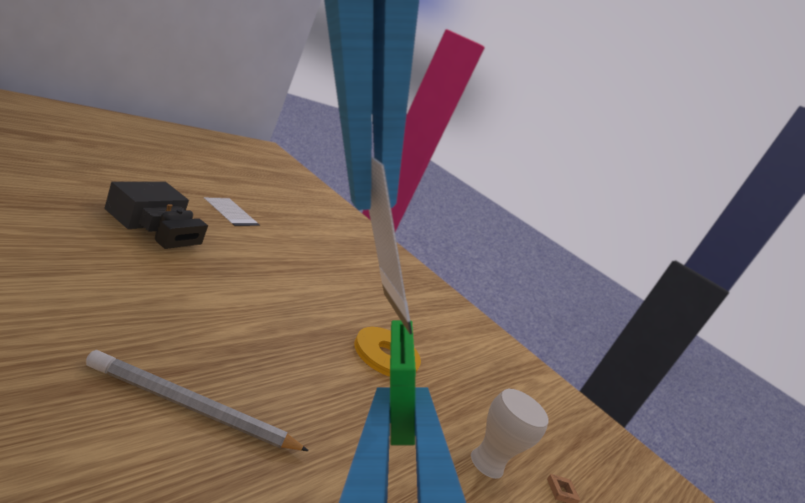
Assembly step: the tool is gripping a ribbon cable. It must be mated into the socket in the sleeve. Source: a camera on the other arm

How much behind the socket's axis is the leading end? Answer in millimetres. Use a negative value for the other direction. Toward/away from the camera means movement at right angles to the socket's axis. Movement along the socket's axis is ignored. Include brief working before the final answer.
Leading end at (397, 312), socket at (402, 341)
Gap along the axis ≈ 9.3 mm
Pushed straight in, it lands at (397, 342)
Its miss has a component of 0.3 px toward the viewer
Scale that way ≈ 1.5 px/mm
Offset = 0.3 / 1.5 = 0.2 mm
So: -0.2
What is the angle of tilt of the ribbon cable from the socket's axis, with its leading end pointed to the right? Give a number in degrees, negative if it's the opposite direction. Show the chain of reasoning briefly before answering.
Leading end at (397, 312)
30 mm back along its center line: (380, 216)
If it were straight, that would be at (396, 210)
The difference has a component of 16.7 px to the left
At about 3.7 px/mm, that's 16.7 / 3.7 = 4.5 mm
Its rear end leans asin(4.5 / 30) = 9° that way, so its leading end points to the right
So: 9
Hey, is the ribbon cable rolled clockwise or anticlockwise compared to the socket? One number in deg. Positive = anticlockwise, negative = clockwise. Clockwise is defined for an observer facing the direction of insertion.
16
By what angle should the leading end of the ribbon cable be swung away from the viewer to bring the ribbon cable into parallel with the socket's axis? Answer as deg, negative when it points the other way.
-7
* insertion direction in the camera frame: [0.00, 0.96, 0.28]
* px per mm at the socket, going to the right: 3.4
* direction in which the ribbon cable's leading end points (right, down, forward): [0.15, 0.91, 0.40]
